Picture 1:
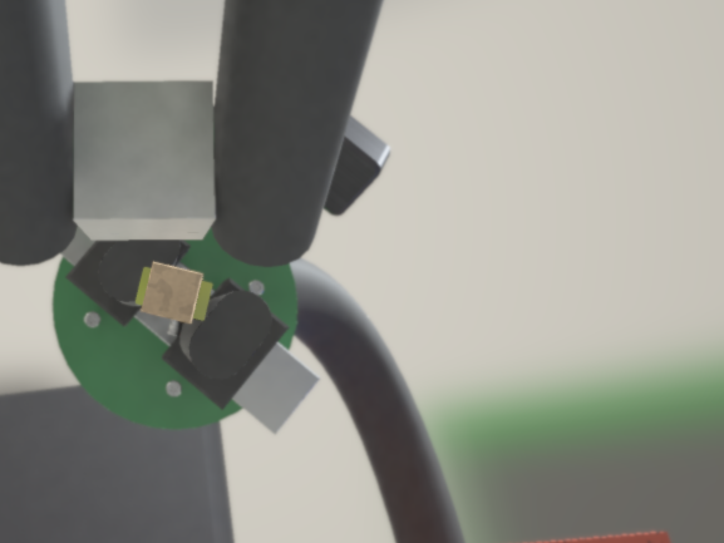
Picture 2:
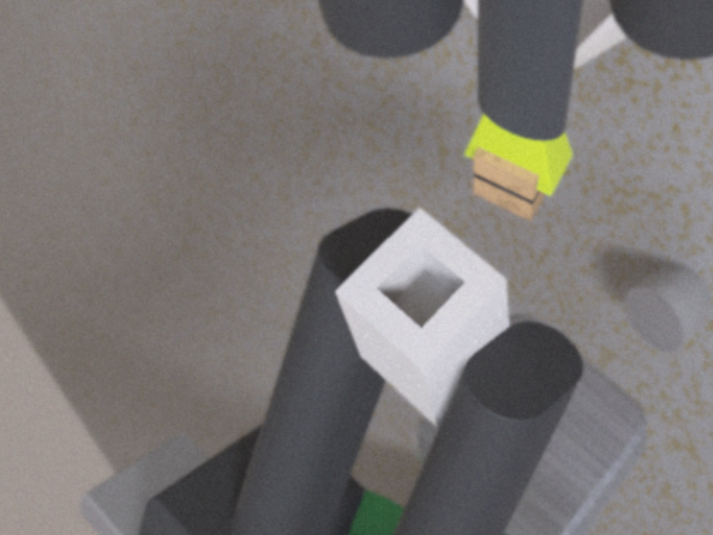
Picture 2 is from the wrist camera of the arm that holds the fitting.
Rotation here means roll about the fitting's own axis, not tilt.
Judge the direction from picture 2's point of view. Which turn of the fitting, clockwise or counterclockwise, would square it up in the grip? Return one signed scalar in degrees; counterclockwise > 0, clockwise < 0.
+26.0
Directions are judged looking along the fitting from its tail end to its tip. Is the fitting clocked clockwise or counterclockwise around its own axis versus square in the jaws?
clockwise
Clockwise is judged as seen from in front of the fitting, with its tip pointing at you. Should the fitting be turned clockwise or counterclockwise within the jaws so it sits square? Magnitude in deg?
clockwise, 26.0°
